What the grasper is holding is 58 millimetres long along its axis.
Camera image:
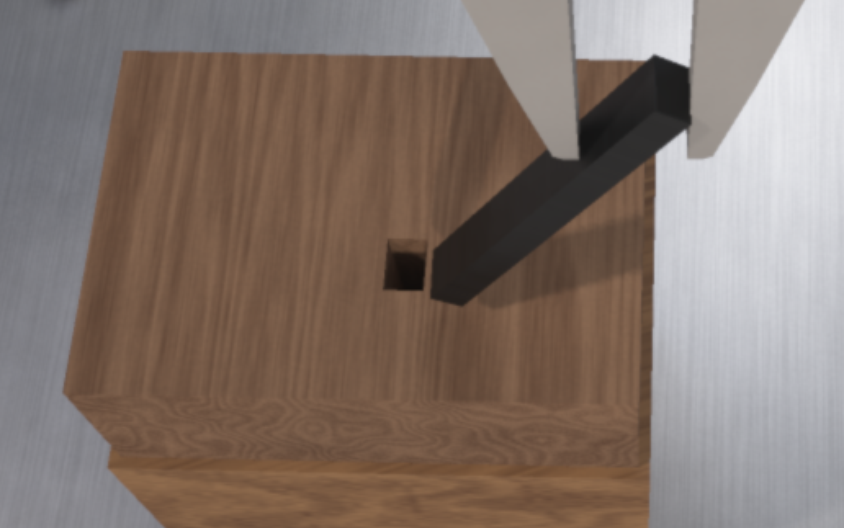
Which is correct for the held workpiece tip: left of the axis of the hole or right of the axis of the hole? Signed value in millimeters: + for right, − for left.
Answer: 5.3
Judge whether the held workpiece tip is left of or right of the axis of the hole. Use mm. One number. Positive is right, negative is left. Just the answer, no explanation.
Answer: 5.3
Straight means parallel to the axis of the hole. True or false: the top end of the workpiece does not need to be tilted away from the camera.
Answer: False
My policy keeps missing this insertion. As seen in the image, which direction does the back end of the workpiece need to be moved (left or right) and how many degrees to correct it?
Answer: Left, 31 degrees
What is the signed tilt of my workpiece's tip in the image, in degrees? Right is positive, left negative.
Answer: -31°
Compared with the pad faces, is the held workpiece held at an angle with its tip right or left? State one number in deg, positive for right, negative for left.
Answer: -33
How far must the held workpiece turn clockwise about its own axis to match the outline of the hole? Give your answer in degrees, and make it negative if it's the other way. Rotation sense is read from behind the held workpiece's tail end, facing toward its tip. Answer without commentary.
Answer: 1
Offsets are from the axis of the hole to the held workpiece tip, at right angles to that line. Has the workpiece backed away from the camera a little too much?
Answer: No
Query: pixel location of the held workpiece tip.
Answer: (447, 279)
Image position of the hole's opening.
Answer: (405, 264)
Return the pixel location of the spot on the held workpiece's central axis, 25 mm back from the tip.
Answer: (531, 208)
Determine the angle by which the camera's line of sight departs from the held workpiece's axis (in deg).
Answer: 35
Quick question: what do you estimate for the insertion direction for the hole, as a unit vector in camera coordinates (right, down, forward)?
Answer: [0.00, 0.38, 0.92]
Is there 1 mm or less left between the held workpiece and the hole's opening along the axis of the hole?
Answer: No
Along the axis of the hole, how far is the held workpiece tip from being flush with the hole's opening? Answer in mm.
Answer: 6.7 mm
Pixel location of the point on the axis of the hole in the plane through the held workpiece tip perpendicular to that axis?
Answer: (399, 243)
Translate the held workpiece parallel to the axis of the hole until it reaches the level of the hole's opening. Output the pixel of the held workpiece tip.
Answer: (452, 299)
